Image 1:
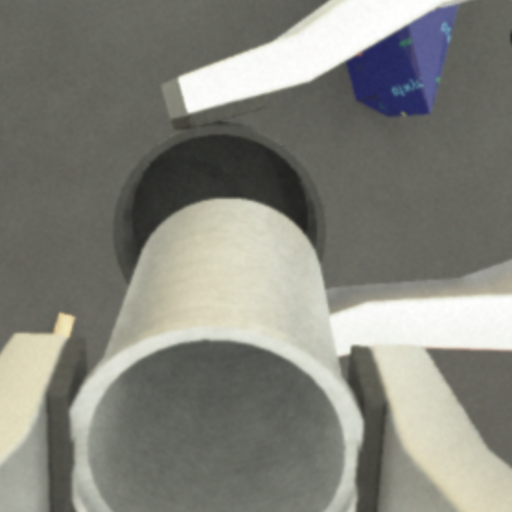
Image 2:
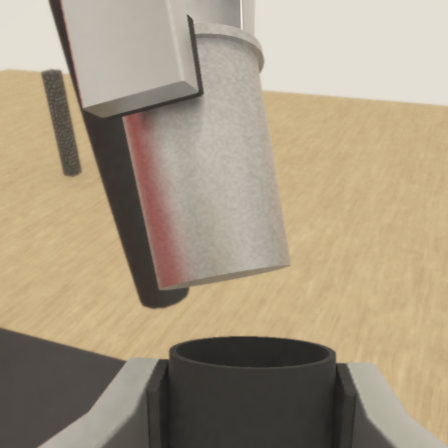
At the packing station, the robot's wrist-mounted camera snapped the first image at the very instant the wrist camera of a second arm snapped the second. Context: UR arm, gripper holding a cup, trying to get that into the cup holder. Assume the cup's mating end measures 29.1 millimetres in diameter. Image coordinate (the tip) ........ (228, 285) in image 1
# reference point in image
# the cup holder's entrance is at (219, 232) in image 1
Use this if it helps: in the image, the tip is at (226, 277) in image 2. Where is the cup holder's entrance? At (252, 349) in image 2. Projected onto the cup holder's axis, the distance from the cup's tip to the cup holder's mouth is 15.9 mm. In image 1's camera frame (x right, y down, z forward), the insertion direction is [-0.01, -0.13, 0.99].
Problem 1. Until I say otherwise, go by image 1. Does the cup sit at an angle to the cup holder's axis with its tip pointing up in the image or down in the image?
Up

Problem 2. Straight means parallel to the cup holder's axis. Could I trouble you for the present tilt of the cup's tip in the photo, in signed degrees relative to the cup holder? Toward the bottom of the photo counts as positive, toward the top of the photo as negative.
-13°

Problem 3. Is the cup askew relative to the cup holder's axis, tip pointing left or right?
Right

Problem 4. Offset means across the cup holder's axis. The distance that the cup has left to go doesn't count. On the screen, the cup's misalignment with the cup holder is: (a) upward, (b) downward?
(b) downward

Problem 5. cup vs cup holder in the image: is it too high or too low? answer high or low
low
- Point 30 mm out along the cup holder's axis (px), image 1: (218, 264)
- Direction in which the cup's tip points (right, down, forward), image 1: [0.03, -0.35, 0.94]
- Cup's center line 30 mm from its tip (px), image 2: (200, 142)
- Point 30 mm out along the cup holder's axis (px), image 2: (256, 213)
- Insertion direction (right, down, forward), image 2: [-0.03, 0.99, 0.10]
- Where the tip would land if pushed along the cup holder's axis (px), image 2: (224, 349)
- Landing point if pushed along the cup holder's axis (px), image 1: (228, 267)
